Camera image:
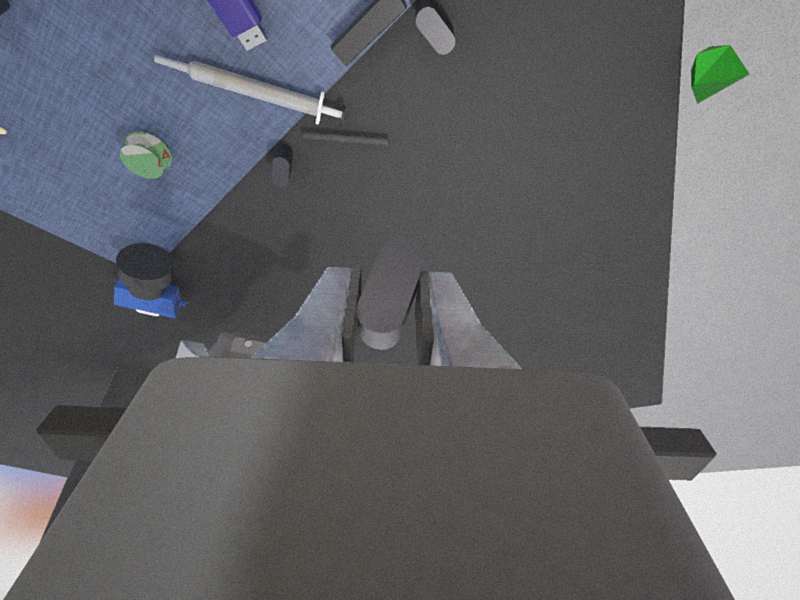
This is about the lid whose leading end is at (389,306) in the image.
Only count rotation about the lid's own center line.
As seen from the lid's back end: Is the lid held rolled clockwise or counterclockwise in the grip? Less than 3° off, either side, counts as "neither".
clockwise
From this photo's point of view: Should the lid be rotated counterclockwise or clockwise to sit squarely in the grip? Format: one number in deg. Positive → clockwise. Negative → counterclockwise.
-17.2
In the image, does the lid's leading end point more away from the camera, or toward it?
away
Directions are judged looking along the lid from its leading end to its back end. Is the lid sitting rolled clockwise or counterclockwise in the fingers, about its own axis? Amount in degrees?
17.2° counterclockwise
